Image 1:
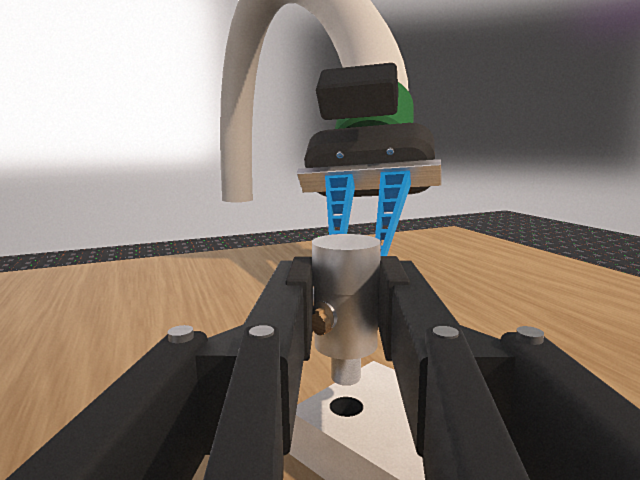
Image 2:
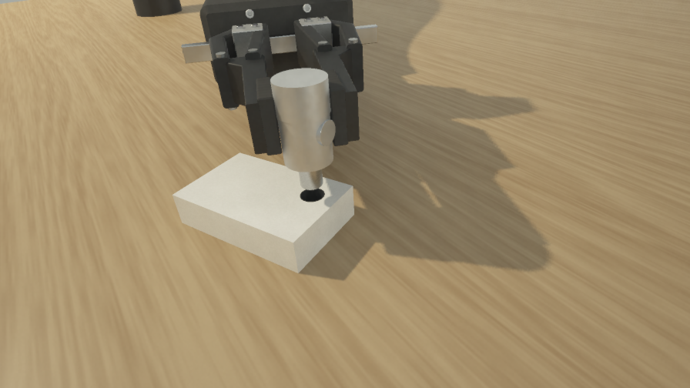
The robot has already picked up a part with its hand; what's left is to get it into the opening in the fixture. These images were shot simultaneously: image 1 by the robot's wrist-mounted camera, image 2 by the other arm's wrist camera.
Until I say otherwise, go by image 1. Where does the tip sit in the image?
[345, 377]

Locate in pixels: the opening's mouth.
[346, 406]

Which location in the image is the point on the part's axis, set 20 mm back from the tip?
[345, 321]

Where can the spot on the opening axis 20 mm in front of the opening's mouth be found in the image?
[346, 349]

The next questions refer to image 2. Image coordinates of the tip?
[311, 183]

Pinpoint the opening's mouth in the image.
[312, 194]

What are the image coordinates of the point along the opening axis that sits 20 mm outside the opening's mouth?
[307, 155]

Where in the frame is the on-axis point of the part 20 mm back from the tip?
[306, 141]

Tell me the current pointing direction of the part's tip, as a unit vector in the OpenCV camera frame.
[0.05, 0.82, 0.56]

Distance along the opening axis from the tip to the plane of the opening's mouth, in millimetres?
8.0 mm

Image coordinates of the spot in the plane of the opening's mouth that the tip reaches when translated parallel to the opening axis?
[313, 199]

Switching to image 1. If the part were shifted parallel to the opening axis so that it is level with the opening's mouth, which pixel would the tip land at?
[345, 399]

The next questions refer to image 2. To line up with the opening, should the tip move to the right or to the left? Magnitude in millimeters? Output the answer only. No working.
0.3 mm left

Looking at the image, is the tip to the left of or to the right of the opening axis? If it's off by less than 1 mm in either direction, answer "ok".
ok

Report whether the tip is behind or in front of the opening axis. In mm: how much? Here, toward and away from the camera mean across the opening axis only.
3.6 mm in front

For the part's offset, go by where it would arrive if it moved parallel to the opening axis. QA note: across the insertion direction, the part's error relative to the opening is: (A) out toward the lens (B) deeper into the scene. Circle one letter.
A

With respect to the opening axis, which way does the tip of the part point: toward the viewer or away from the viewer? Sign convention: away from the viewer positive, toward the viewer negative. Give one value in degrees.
0

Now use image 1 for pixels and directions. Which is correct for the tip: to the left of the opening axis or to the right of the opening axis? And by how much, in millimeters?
0.2 mm left
